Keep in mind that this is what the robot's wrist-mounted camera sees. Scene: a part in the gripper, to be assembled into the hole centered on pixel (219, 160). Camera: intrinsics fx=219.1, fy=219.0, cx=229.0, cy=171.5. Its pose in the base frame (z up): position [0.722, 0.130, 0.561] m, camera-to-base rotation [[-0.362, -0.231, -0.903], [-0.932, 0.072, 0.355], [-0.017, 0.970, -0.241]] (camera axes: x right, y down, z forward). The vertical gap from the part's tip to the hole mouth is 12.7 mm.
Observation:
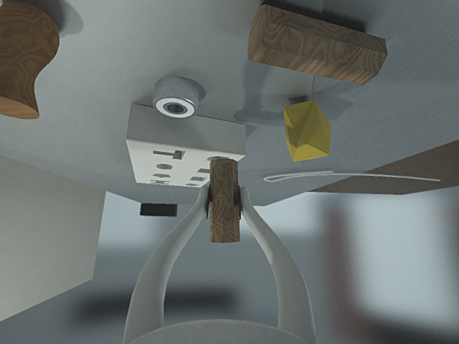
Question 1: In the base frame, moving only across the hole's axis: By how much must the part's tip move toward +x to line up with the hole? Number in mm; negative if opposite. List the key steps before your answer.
Move to the right ≈ -4.3 mm, along [-0.40, -0.92, 0.00]
Move away from the viewer ≈ 35.9 mm, along [-0.92, 0.40, 0.00]
x: -4.3 × -0.4 + 35.9 × -0.92 = -31.3 mm
Answer: -31.3
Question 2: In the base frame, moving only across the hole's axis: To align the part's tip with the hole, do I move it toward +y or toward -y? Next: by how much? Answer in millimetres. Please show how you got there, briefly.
Move to the right ≈ -4.3 mm, along [-0.40, -0.92, 0.00]
Move away from the viewer ≈ 35.9 mm, along [-0.92, 0.40, 0.00]
y: -4.3 × -0.92 + 35.9 × 0.4 = 18.3 mm
Answer: +y, 18.3 mm
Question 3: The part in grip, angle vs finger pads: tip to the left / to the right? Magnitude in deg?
left, 2°
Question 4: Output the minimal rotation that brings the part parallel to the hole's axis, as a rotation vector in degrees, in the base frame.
[-2, 2, 0]
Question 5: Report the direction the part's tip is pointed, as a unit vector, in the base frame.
[0.03, 0.03, -1.00]
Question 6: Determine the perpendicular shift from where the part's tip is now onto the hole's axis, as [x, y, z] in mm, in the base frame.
[-31.1, 18.4, 0.0]
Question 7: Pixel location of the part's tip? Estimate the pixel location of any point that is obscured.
(223, 162)
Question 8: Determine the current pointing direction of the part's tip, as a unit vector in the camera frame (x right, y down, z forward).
[-0.02, -0.97, 0.22]
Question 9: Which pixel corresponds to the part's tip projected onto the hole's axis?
(218, 172)
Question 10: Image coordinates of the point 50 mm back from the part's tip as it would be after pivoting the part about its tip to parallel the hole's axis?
(222, 221)
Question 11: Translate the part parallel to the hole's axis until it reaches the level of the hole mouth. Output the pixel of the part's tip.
(223, 148)
